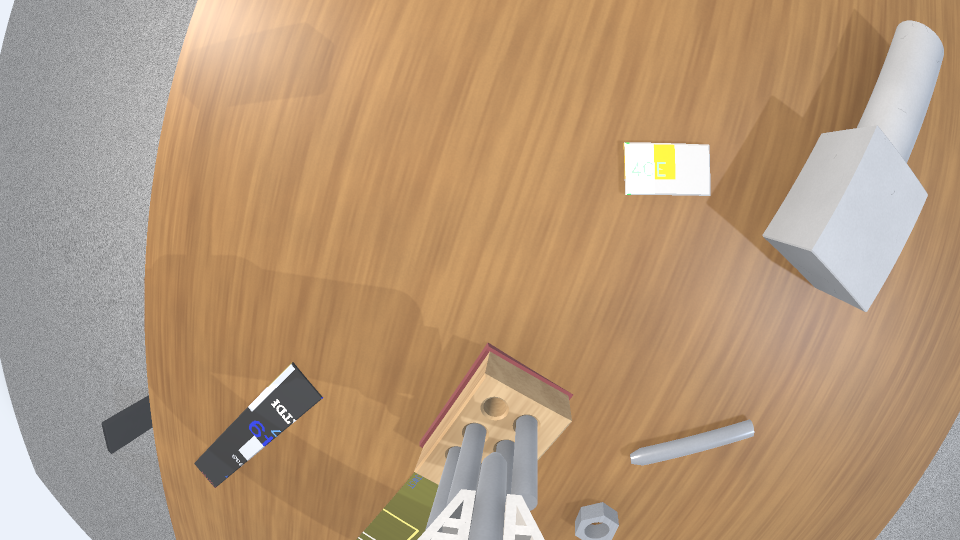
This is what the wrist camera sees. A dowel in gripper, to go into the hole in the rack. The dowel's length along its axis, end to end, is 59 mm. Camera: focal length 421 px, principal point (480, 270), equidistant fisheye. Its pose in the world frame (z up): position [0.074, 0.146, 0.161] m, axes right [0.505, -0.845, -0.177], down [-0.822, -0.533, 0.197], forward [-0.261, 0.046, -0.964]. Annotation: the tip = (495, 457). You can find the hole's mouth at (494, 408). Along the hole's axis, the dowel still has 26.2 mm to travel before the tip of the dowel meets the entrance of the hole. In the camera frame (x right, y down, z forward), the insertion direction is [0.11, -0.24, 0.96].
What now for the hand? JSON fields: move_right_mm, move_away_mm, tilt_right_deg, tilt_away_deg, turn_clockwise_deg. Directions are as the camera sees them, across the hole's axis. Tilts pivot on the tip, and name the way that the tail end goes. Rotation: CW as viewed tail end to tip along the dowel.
{"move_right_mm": -2.7, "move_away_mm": -2.5, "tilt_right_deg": 0, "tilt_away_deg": 9, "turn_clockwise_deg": 0}
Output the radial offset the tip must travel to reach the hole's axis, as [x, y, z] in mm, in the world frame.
[1.1, 3.5, 0.3]
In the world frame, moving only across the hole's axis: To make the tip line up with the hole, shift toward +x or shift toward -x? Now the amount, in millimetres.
1.1 mm +x
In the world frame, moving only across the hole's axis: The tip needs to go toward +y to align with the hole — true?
Yes
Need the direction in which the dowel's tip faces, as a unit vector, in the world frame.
[-0.14, 0.02, -0.99]
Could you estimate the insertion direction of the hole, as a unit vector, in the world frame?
[0.00, 0.08, -1.00]
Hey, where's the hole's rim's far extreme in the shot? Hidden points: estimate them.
(493, 418)
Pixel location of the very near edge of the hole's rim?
(496, 399)
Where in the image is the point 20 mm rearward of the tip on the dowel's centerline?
(491, 492)
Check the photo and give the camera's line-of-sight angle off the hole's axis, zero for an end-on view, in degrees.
32.9
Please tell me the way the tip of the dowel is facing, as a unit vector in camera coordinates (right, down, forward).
[0.09, -0.09, 0.99]
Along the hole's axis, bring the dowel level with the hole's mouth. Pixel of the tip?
(501, 414)
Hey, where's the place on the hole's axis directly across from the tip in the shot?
(487, 451)
